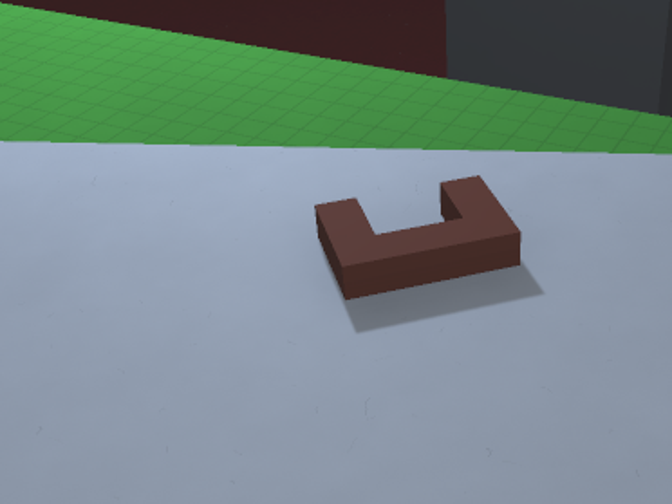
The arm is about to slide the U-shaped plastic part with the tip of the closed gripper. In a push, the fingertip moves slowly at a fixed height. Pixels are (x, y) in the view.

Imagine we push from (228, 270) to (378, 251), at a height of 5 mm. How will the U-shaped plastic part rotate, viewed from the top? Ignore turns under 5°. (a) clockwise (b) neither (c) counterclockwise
b
